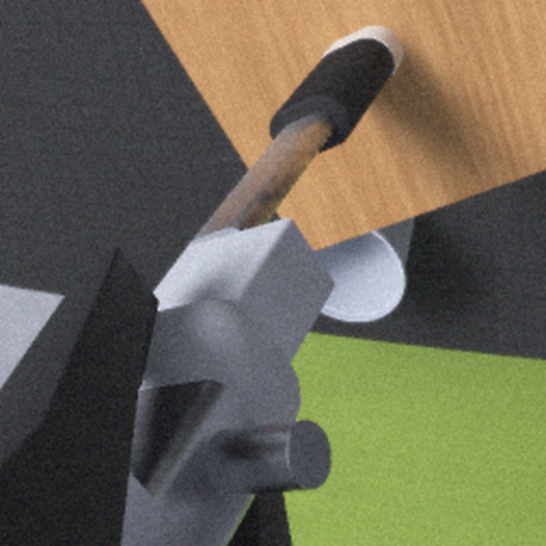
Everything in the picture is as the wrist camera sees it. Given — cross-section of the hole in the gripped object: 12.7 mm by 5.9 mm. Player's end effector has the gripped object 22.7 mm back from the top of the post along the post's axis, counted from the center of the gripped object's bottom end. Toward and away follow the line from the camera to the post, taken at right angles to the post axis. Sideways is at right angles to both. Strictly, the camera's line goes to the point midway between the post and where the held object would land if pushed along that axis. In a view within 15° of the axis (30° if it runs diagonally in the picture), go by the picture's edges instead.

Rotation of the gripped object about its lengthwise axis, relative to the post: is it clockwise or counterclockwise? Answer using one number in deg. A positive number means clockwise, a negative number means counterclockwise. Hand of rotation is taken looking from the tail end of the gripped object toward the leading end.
2
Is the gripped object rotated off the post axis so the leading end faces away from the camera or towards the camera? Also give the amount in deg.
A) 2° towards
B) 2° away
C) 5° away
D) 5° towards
D
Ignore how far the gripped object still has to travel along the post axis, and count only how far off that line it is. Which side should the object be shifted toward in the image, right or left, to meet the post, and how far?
Left, 6.3 mm
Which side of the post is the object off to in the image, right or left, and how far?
Right, 6.3 mm
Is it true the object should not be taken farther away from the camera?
No
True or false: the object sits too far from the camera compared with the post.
False
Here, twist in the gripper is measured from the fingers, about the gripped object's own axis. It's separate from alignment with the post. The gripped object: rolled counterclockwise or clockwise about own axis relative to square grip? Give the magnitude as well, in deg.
1° counterclockwise
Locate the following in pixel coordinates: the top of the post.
(217, 246)
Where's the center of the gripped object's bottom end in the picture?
(260, 265)
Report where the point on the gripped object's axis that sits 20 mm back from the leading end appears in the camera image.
(187, 374)
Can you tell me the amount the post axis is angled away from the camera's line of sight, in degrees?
43
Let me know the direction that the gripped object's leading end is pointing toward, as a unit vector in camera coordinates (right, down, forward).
[0.40, -0.52, 0.76]
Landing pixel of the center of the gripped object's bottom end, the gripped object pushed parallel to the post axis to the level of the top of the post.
(321, 176)
